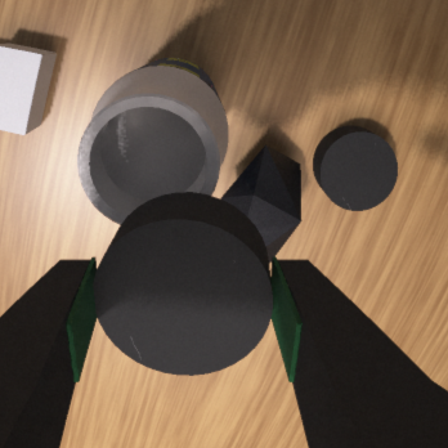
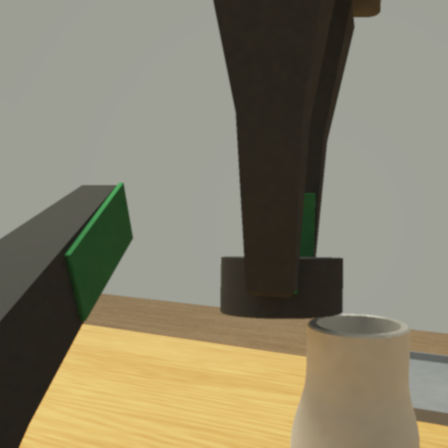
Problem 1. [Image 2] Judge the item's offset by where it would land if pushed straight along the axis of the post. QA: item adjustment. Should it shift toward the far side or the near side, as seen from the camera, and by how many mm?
Far side, 8 mm
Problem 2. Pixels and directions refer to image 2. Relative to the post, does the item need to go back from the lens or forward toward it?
Back from the lens, 8 mm.
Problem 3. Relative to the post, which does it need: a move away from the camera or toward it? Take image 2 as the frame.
away
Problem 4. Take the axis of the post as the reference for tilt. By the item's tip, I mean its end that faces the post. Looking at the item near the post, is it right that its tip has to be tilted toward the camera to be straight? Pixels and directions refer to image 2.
No
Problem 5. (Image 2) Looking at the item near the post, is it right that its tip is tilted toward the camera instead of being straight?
Yes
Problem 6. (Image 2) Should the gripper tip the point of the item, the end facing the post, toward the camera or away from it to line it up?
Away from it
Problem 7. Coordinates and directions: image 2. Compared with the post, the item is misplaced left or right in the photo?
Left
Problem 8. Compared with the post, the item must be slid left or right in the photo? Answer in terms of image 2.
Right
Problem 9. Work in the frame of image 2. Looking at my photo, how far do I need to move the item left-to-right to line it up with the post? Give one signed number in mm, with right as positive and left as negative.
+25 mm
